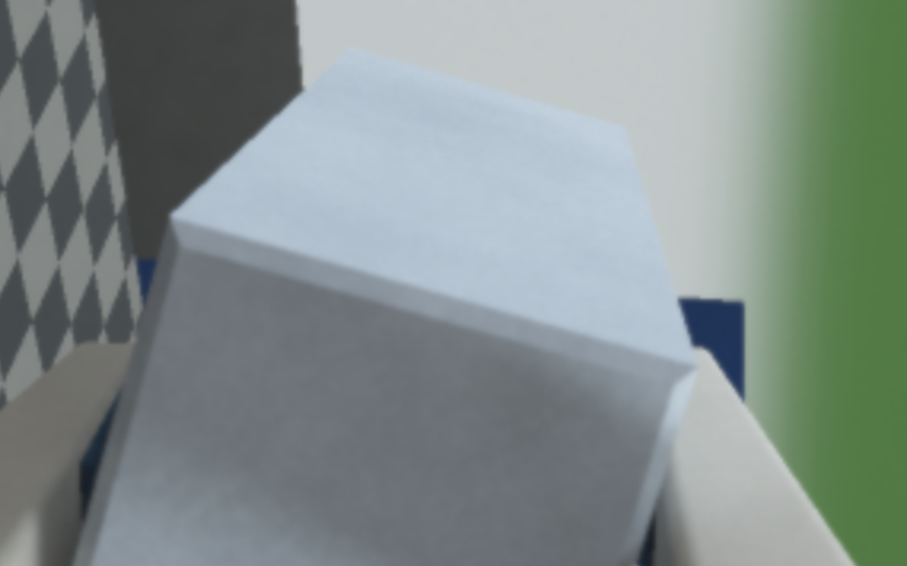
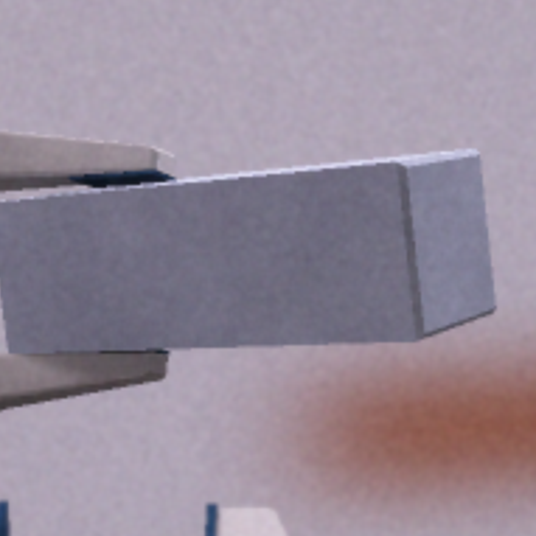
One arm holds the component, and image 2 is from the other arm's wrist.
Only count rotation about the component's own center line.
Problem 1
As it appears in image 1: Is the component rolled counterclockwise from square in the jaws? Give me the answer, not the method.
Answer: No
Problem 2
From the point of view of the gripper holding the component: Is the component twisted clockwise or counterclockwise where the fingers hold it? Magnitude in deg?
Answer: Clockwise, 16°
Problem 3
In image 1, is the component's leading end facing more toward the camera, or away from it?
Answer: Away
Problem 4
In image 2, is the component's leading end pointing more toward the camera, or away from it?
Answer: Toward
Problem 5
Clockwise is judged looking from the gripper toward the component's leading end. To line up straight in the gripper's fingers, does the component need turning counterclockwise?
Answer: Yes
